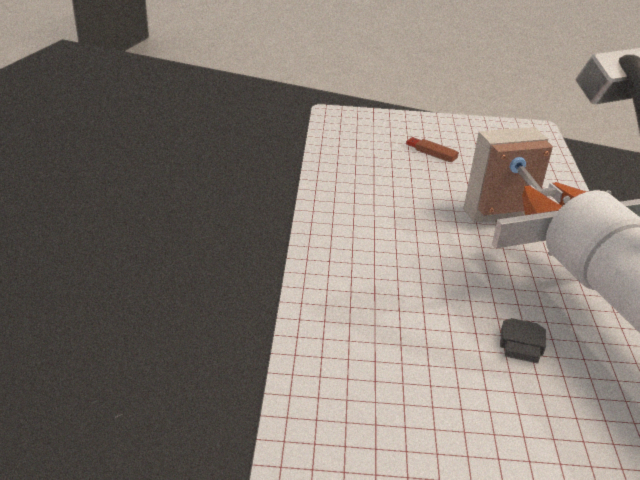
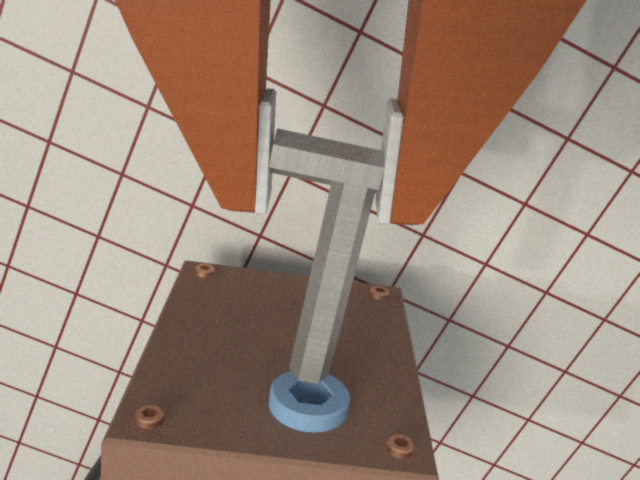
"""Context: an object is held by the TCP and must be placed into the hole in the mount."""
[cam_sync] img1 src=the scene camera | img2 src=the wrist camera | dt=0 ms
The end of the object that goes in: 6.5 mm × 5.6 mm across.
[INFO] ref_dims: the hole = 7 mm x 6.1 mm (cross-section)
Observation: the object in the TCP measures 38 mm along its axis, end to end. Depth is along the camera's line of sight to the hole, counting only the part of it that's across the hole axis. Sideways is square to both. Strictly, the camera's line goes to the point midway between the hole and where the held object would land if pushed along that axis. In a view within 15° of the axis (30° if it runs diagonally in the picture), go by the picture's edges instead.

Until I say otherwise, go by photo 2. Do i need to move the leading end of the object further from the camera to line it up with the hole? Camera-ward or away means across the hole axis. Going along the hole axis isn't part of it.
No
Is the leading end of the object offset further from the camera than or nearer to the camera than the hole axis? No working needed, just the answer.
Further
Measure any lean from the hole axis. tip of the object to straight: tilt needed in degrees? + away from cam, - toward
+2°
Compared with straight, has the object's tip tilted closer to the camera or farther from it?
Closer to the camera.
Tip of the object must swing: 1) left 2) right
2
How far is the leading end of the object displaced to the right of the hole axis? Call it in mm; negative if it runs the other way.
-0.8
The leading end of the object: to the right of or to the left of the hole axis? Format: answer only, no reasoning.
Left
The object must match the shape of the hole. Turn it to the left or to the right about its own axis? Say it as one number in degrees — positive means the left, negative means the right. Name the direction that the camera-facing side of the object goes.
0
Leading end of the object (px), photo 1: (520, 169)
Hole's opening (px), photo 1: (518, 166)
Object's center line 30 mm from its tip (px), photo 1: (536, 189)
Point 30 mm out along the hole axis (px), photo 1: (537, 185)
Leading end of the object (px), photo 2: (308, 374)
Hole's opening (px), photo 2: (310, 391)
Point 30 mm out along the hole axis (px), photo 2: (337, 219)
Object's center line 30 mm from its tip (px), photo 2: (350, 201)
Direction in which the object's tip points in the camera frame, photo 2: [-0.21, 0.90, 0.38]
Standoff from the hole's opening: 2.1 mm
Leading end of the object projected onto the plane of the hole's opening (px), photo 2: (306, 385)
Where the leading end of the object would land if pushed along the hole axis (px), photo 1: (519, 167)
